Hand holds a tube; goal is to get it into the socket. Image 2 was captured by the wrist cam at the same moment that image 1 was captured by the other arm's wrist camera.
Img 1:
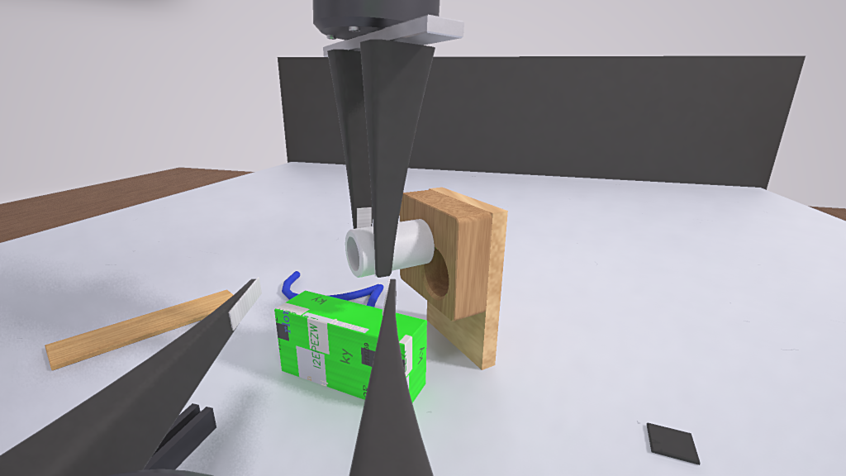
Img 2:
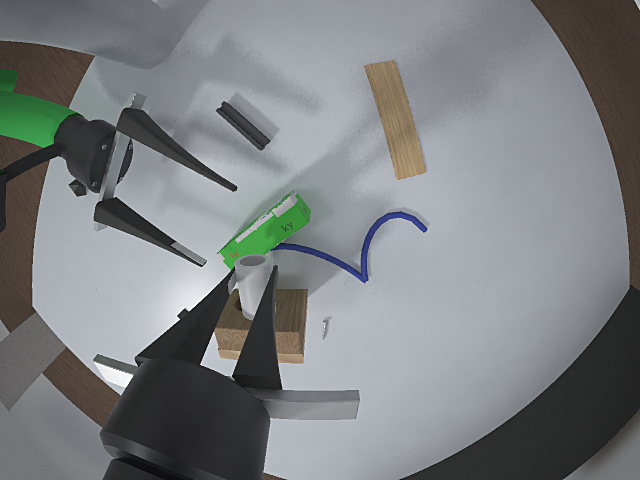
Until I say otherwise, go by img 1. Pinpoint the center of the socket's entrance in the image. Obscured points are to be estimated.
(433, 272)
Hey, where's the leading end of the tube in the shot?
(422, 241)
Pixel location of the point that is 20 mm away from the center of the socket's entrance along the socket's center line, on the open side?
(405, 279)
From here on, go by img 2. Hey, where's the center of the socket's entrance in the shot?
(251, 301)
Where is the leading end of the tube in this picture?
(259, 310)
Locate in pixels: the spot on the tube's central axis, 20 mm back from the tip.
(256, 290)
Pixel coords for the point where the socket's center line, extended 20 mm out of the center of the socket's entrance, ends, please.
(248, 281)
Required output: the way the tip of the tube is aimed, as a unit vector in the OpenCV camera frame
[0.01, 0.95, 0.33]
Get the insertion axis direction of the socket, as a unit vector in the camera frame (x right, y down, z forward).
[0.01, 0.95, 0.33]
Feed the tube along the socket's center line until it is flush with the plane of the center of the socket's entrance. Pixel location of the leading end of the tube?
(259, 312)
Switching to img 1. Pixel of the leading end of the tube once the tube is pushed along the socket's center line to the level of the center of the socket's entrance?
(424, 240)
